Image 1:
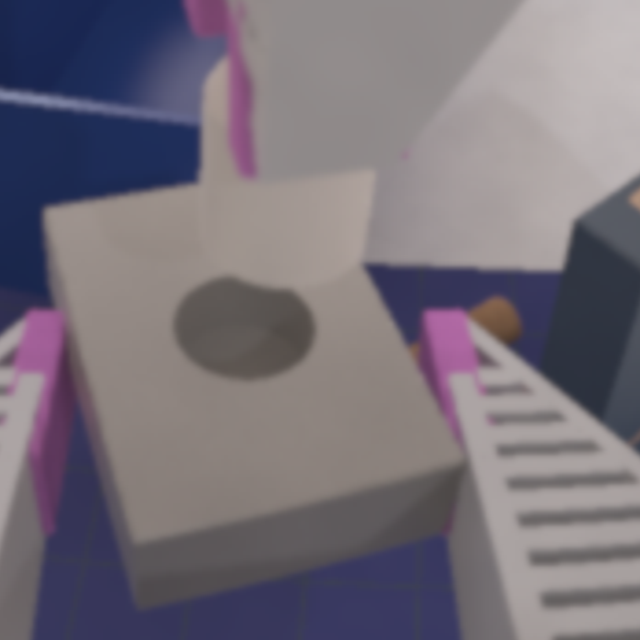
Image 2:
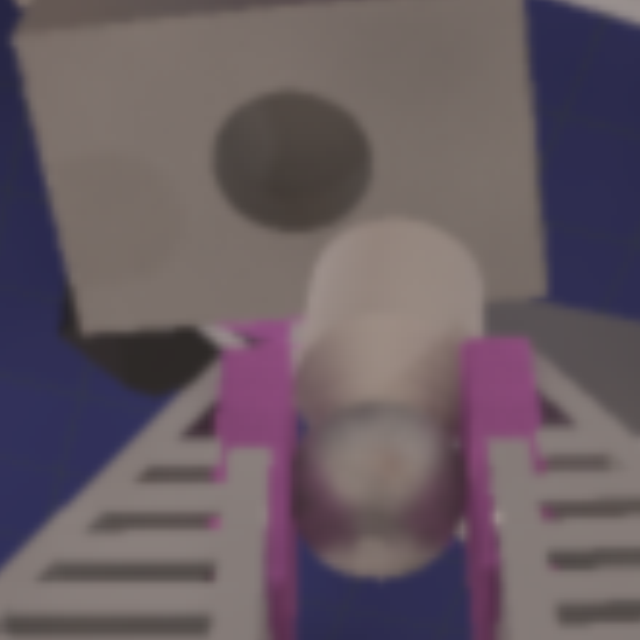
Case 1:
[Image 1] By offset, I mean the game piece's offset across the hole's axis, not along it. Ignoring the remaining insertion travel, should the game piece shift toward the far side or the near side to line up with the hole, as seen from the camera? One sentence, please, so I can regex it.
It should shift toward the far side.

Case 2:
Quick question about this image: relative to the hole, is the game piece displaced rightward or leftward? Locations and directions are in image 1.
It's displaced rightward.
